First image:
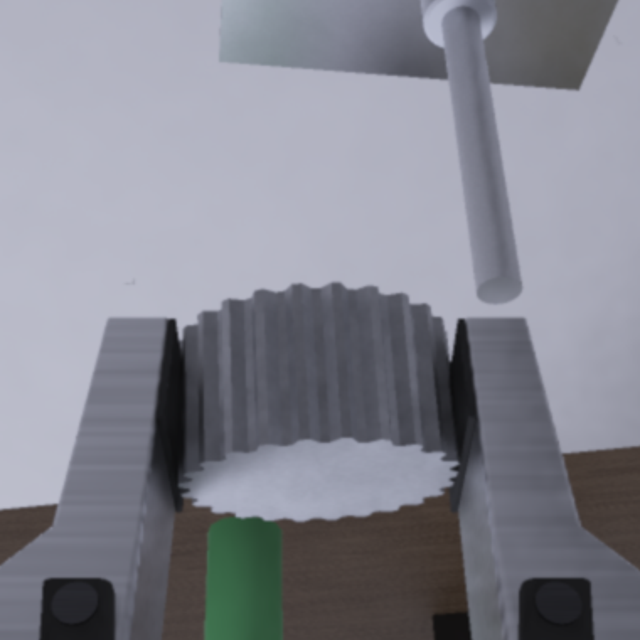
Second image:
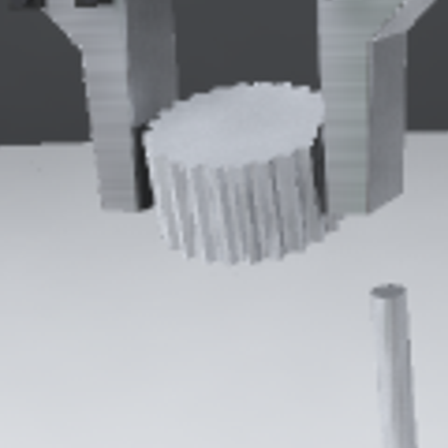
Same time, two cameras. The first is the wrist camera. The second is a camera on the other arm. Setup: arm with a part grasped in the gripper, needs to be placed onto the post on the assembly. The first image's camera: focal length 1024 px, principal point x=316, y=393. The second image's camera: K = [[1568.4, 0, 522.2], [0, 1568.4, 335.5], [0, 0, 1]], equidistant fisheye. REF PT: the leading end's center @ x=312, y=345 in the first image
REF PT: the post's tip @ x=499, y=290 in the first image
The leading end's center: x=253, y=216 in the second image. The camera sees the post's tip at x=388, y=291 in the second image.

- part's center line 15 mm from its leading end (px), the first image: x=318, y=451
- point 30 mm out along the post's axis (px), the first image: x=526, y=477
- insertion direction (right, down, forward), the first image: [-0.02, -0.85, 0.52]
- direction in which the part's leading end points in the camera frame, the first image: [-0.05, -0.93, 0.37]
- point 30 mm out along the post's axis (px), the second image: x=377, y=133
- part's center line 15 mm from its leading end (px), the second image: x=243, y=144
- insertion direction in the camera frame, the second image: [0.03, 0.91, 0.40]
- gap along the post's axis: 11.8 mm
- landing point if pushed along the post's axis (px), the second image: x=259, y=275
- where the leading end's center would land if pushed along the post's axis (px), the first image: x=310, y=275

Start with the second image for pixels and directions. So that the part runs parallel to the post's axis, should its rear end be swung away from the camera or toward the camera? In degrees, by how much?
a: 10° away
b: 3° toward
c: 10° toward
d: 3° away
a

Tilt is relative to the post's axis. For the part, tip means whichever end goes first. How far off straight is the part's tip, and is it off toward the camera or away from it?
10°, away from the camera

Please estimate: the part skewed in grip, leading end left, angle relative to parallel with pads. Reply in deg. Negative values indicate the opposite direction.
3

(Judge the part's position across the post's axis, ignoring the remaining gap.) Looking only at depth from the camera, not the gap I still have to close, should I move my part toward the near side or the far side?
Toward the near side.

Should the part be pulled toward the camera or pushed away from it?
pulled

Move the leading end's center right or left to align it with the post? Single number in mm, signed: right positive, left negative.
23.6

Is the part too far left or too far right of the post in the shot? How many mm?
Left, 23.6 mm
